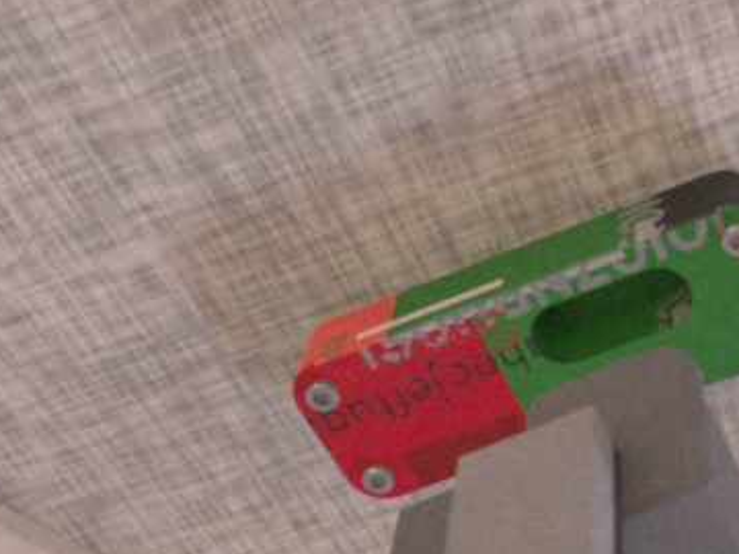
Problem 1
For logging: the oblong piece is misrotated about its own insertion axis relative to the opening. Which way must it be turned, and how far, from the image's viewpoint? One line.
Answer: clockwise 2 degrees
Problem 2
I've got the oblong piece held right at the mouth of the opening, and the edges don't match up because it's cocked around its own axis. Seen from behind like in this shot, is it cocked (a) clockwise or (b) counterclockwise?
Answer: b
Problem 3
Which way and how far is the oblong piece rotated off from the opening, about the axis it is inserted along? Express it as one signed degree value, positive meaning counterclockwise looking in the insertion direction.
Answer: +2°
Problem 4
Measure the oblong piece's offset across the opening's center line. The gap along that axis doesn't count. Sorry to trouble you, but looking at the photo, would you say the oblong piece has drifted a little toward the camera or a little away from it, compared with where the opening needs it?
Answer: away
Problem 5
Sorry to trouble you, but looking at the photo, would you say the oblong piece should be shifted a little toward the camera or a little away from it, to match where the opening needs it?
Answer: toward
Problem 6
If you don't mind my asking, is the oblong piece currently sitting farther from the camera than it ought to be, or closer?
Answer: farther
